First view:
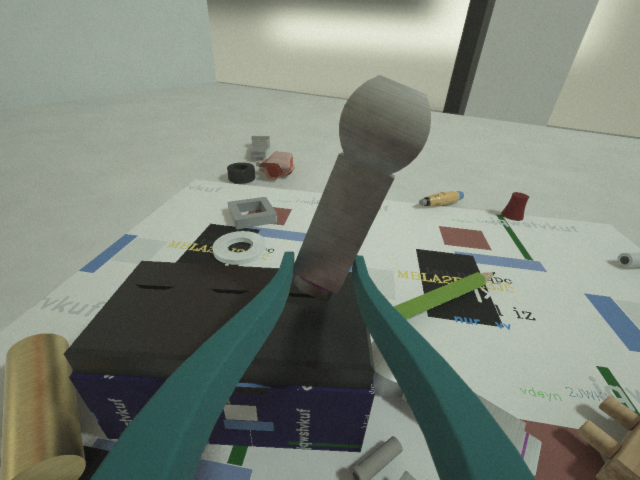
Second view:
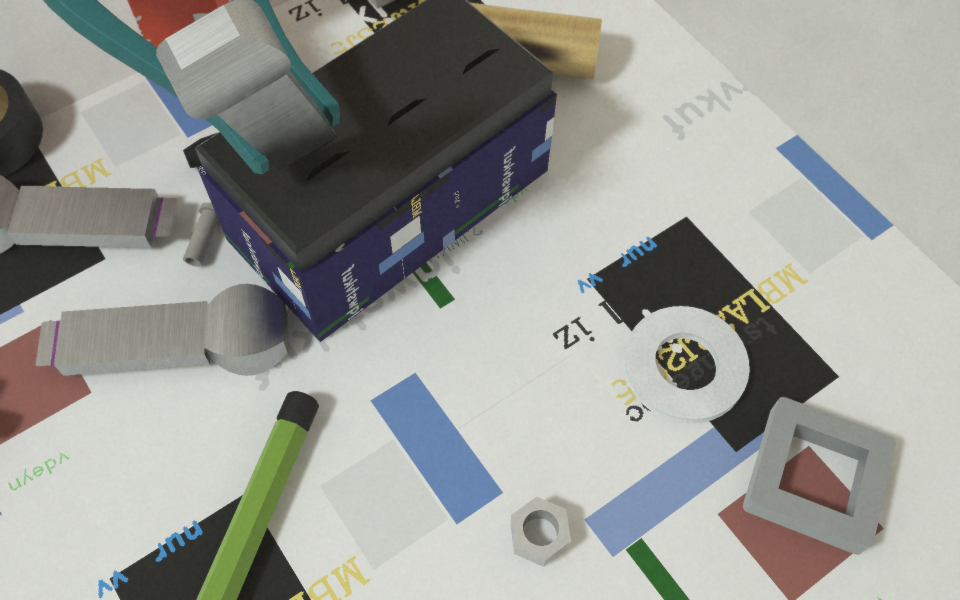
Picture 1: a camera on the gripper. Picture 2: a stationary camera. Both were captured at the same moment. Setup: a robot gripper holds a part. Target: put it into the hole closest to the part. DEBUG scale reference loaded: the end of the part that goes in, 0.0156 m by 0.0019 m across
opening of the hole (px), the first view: [304, 295]
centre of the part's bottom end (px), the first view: [309, 293]
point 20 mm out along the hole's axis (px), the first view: [305, 255]
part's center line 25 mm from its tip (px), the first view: [334, 238]
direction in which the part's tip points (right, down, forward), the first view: [-0.36, 0.85, 0.38]
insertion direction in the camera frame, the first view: [-0.05, 0.84, 0.54]
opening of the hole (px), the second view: [326, 164]
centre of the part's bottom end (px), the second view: [310, 150]
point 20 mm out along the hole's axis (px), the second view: [316, 120]
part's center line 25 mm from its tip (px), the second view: [282, 121]
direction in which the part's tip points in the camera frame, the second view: [0.12, 0.16, 0.98]
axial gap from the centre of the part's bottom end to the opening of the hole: 4.7 mm
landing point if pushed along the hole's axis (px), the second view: [312, 160]
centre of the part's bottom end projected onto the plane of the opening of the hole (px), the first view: [309, 302]
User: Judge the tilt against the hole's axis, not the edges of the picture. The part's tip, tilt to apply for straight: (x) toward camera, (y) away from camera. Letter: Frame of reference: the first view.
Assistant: y
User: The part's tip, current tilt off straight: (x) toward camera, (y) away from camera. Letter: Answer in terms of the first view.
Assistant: x
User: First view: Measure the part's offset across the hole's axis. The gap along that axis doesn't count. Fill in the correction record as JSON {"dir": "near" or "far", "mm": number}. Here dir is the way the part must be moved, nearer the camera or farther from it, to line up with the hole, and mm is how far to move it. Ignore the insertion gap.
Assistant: {"dir": "far", "mm": 3.8}
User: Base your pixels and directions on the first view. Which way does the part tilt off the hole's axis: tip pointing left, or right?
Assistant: left
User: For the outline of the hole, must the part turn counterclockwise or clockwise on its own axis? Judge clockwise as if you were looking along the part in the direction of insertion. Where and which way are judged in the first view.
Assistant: counterclockwise
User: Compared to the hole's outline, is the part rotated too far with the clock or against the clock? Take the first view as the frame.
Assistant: with
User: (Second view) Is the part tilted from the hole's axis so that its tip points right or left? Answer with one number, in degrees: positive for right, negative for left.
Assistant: 12
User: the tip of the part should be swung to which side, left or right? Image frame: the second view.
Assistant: left
